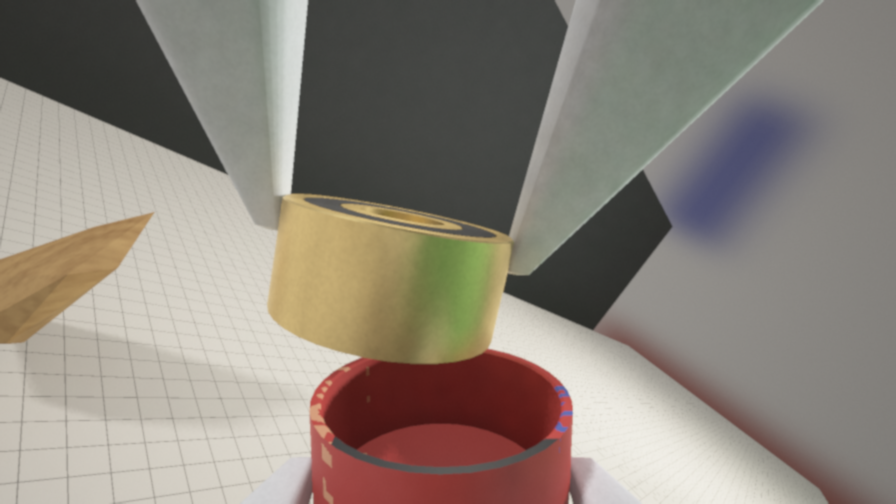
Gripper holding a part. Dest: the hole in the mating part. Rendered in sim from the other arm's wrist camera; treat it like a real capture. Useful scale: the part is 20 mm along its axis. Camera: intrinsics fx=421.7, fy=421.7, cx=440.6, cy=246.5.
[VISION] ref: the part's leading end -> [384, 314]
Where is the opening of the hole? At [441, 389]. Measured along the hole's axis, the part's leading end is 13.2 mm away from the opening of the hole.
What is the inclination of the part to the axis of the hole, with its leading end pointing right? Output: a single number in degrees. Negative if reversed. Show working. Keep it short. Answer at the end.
Leading end at [384, 314]
10 mm back along its center line: [393, 265]
If it were straight, that would be at [383, 264]
The difference has a component of 10.0 px right
At about 5.14 px/mm, that's 10.0 / 5.14 = 1.9 mm
Its tail end leans asin(1.9 / 10) = 11° that way, so its leading end points left
So: -11
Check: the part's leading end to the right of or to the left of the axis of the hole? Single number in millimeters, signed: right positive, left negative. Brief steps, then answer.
Leading end at [384, 314], hole at [441, 389]
Gap along the axis ≈ 13.2 mm
Pushed straight in, it lands at [385, 376]
Its miss has a component of 55.9 px left
Scale that way ≈ 5.1 px/mm
Offset = 55.9 / 5.1 = 11.0 mm
So: -11.0
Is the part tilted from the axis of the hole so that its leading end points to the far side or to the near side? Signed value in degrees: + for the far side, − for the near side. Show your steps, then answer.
If it were straight, the part would be seen about 73° from end-on
It's seen about 72° from end-on
Its tail end leans 73 - 72 = 1° to the near side, so its leading end points to the far side
So: 1
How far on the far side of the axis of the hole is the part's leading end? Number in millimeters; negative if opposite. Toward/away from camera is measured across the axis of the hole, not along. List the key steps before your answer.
Leading end at [384, 314], hole at [441, 389]
Gap along the axis ≈ 13.2 mm
Pushed straight in, it lands at [385, 376]
Its miss has a component of 14.6 px to the far side
Scale that way ≈ 2.31 px/mm
Offset = 14.6 / 2.31 = 6.3 mm
So: 6.3
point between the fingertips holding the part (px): [396, 247]
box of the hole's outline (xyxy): [321, 347, 560, 464]
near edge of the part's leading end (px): [374, 359]
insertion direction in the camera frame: [0.00, 0.99, 0.13]
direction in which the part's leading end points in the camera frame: [-0.20, 0.97, 0.14]
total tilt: 11°
